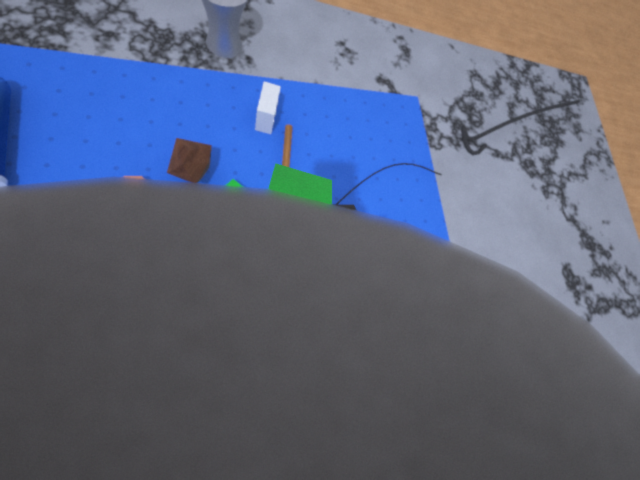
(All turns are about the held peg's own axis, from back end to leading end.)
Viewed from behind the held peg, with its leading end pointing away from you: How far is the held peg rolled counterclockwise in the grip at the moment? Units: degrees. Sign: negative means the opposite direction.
-18
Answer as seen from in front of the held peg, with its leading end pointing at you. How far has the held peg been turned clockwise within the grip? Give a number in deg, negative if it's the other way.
-18
